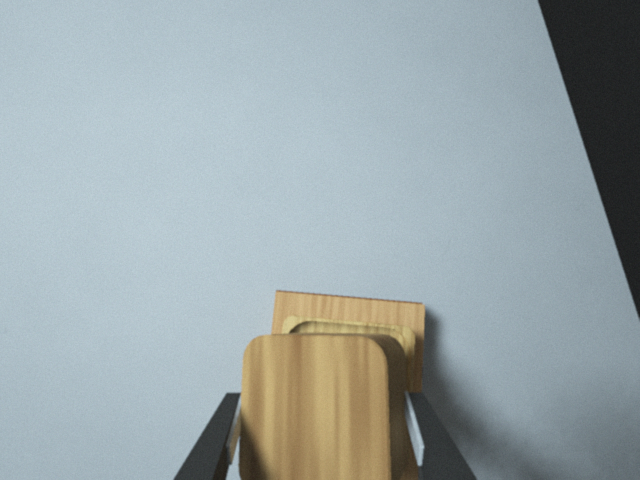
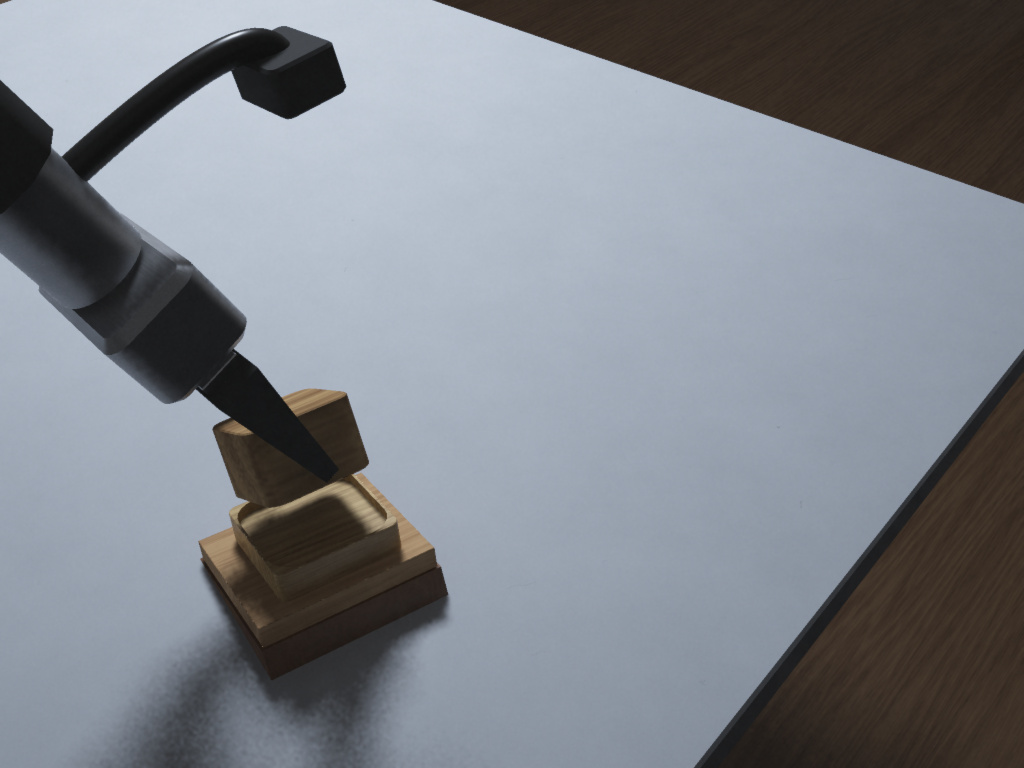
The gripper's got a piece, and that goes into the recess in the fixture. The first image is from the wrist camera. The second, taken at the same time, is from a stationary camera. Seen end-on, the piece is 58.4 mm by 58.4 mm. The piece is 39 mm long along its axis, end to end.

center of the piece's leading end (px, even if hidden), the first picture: (342, 399)
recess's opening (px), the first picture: (344, 390)
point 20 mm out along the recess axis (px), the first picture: (346, 399)
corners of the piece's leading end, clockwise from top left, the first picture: (286, 333), (403, 335), (408, 477), (284, 460)
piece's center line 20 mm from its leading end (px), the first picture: (326, 408)
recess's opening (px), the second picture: (311, 515)
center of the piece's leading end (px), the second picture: (302, 480)
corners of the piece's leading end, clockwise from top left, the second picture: (232, 496), (327, 454), (374, 464), (273, 509)
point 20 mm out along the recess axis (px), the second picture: (304, 484)
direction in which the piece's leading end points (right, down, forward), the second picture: [0.28, 0.94, 0.22]
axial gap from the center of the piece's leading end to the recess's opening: 22 mm
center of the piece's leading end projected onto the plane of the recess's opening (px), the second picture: (310, 513)
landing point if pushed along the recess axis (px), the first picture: (340, 389)
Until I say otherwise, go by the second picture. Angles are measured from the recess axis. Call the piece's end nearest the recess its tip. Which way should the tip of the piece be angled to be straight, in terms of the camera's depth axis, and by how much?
Away from the camera, 20°
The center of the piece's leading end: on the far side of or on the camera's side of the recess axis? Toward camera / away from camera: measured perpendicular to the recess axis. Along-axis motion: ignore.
far side
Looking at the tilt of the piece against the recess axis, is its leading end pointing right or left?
right
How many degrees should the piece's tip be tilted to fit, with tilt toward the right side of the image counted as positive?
-6°
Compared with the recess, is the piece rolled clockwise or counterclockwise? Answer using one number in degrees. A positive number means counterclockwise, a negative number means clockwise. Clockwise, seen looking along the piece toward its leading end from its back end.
5
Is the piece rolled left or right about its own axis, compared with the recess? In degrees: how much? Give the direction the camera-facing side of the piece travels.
5° right
